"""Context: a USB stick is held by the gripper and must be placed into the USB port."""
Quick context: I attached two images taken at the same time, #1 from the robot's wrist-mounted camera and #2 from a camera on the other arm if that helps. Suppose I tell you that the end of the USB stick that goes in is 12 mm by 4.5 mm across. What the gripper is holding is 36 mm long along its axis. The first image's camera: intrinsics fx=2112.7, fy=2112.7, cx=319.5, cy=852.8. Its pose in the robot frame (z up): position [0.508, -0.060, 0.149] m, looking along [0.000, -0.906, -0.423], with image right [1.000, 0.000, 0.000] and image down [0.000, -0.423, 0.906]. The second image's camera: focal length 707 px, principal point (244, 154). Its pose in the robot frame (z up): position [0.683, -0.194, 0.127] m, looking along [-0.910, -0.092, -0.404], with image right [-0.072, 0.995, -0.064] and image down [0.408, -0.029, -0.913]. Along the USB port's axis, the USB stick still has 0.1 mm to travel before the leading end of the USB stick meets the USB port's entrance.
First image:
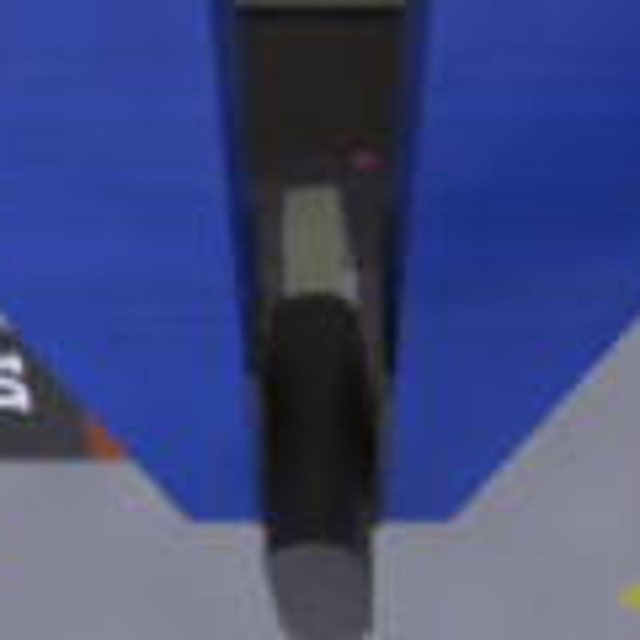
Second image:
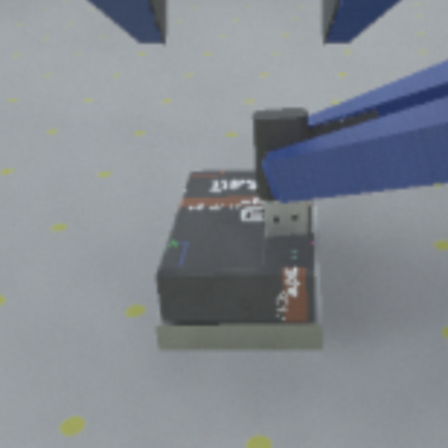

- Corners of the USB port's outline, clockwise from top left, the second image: (246, 210), (286, 209), (286, 217), (244, 218)
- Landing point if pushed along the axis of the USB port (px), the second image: (285, 232)
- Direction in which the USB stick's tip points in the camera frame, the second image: [0.06, 0.91, 0.40]
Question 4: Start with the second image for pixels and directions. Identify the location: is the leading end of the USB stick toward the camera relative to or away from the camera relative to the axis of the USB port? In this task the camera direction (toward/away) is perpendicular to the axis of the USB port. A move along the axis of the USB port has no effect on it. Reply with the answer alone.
Toward
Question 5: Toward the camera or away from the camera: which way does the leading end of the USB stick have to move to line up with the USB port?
Away
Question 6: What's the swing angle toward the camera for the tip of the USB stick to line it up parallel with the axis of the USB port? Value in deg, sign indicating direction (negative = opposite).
0
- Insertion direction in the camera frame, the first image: [0.00, -0.91, 0.42]
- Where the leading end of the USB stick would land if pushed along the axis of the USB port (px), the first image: (320, 232)
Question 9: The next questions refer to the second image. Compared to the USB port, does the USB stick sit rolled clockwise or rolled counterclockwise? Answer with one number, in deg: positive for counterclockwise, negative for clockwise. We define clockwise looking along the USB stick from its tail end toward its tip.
8
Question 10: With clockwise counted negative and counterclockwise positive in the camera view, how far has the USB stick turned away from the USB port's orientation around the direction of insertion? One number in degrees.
+8°
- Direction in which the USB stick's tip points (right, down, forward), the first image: [0.00, -0.91, 0.42]
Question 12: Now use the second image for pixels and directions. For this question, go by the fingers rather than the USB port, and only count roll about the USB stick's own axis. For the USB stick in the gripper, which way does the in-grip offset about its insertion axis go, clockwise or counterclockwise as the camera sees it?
counterclockwise
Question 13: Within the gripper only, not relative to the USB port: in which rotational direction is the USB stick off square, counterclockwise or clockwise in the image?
Counterclockwise
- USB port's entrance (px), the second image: (265, 213)
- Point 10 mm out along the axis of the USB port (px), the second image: (264, 184)
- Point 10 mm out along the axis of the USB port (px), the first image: (190, 372)
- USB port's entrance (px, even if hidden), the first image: (193, 280)
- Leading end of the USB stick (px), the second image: (285, 232)
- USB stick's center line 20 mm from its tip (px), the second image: (282, 168)
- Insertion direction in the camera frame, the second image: [0.06, 0.91, 0.40]
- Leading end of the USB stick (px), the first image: (320, 234)
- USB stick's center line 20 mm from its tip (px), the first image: (320, 426)
